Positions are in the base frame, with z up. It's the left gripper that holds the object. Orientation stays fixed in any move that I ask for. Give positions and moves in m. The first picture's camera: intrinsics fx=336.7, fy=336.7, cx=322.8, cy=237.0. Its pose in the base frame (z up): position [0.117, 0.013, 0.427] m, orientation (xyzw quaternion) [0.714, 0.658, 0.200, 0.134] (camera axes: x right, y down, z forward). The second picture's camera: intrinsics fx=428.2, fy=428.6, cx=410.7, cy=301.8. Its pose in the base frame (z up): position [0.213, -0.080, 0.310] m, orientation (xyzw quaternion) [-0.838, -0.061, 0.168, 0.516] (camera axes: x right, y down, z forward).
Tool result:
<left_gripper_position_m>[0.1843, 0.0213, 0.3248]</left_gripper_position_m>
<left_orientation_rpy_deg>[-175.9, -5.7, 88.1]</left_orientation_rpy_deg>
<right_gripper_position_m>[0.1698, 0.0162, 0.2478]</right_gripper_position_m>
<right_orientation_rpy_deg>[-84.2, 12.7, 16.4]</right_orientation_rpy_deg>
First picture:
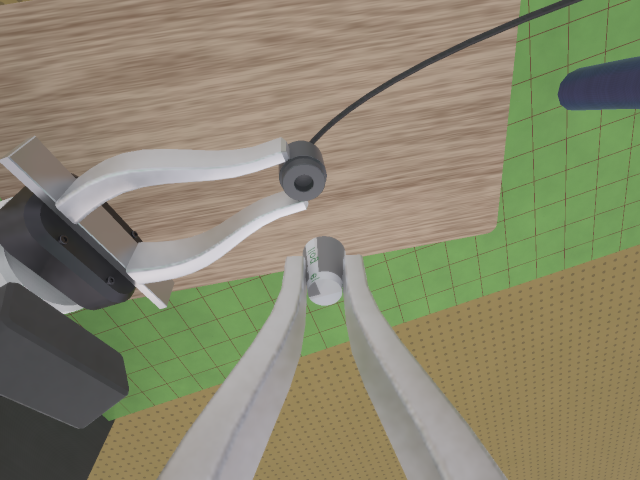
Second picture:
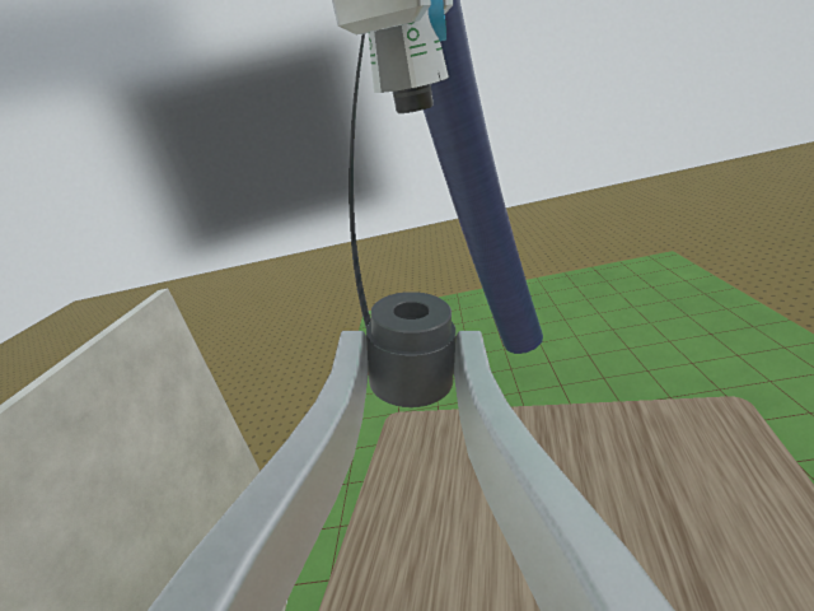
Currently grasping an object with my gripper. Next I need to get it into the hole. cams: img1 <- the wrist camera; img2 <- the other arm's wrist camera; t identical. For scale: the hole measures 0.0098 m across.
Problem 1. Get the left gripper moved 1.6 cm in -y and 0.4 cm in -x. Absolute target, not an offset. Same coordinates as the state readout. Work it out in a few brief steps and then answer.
Now at [0.1843, 0.0213, 0.3248]
Move by [-0.0040, -0.0160, 0.0000]
x: 0.1843 - 0.0040 = 0.1803
y: 0.0213 - 0.0160 = 0.0053
z: 0.3248 + 0.0000 = 0.3248
Answer: [0.1803, 0.0053, 0.3248]
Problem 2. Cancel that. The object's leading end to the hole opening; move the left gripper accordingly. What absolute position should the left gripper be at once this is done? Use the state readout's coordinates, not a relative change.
[0.1732, 0.0170, 0.2760]
